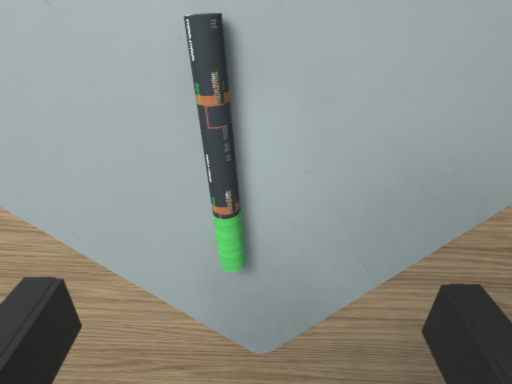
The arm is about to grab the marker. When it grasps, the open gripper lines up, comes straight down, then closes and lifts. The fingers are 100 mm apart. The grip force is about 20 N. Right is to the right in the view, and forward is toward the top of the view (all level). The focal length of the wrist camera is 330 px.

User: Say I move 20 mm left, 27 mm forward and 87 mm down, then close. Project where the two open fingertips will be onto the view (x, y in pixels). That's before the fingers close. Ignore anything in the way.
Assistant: (102, 111) and (318, 115)

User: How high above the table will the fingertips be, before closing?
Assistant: 15 mm

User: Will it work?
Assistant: No.

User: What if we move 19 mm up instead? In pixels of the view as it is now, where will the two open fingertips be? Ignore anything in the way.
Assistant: (34, 369) and (466, 376)

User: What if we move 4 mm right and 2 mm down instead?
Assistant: (92, 296) and (441, 302)

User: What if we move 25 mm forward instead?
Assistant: (44, 232) and (457, 239)
